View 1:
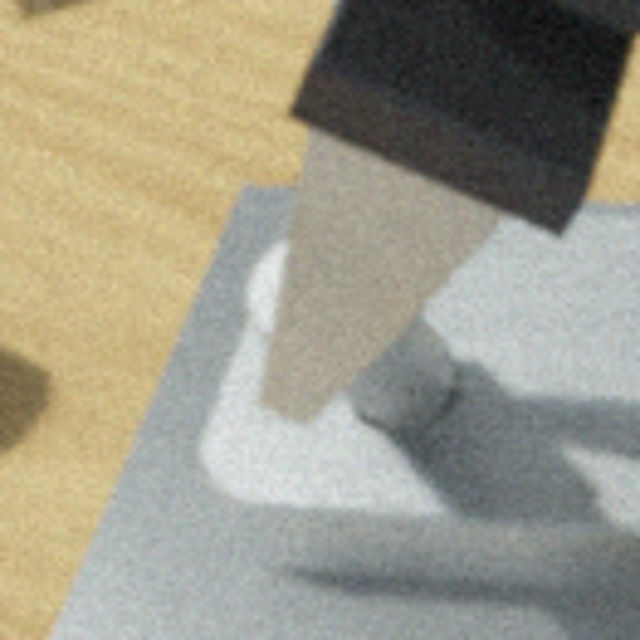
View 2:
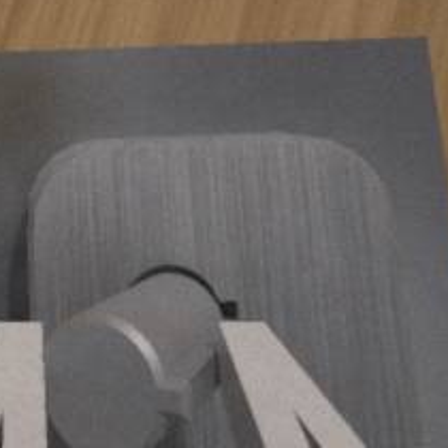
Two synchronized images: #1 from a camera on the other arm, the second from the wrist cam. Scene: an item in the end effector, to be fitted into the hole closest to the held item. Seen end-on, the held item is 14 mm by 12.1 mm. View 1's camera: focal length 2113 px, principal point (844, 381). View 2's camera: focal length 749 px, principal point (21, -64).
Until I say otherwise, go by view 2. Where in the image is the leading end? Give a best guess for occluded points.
(175, 326)
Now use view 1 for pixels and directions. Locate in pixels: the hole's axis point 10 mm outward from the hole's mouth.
(389, 328)
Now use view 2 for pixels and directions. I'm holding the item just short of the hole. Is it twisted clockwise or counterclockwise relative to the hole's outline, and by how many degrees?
Clockwise, 2 degrees.
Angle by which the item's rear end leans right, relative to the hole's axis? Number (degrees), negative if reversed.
-25
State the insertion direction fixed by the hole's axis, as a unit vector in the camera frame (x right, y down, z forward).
[0.00, 0.21, 0.98]
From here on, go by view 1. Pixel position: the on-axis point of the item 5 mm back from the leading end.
(387, 361)
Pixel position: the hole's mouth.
(407, 390)
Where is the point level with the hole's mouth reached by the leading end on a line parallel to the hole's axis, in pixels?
(408, 390)
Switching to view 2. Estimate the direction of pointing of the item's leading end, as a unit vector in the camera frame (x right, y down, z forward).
[0.42, 0.26, 0.87]
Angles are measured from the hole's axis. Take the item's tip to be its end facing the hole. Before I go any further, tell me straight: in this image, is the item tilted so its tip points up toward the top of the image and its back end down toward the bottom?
No
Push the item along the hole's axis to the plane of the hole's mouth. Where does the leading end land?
(171, 321)
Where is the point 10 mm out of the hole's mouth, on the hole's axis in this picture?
(189, 346)
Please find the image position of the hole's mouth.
(171, 319)
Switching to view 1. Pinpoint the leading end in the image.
(404, 375)
